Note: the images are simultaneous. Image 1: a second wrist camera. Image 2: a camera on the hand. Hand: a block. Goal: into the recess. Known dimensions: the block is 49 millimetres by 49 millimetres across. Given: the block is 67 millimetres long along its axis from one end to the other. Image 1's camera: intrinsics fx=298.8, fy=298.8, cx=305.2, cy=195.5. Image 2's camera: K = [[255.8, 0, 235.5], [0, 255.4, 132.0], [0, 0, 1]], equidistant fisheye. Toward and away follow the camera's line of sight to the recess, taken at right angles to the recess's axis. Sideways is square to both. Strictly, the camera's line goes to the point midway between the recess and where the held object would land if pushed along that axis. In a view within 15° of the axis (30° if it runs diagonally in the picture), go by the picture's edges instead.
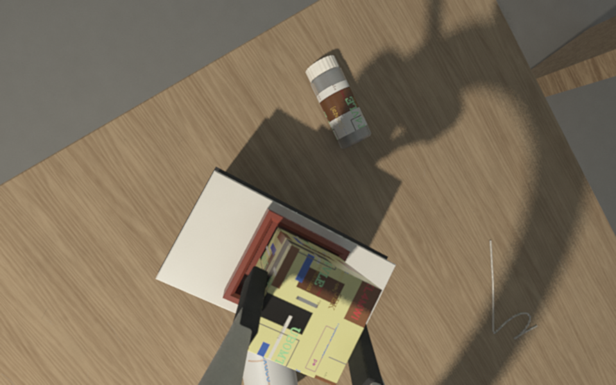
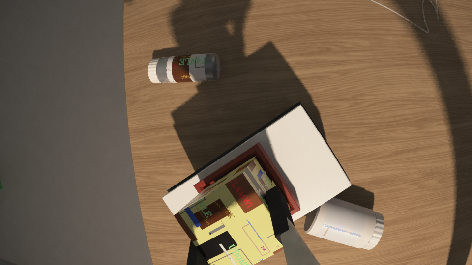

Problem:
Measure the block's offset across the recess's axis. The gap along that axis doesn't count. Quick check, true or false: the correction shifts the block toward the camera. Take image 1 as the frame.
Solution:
True
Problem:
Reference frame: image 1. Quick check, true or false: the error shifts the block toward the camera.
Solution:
False
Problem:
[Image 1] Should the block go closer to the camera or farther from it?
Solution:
Closer
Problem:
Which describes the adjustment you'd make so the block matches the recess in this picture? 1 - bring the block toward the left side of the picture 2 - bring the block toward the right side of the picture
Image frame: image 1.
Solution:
1
